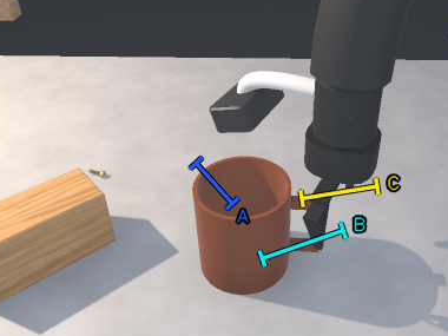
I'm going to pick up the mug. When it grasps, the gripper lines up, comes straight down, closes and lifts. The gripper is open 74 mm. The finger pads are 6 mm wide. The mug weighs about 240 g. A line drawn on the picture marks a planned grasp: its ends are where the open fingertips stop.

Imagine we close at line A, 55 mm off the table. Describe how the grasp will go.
It's held firmly, and lifts cleanly.
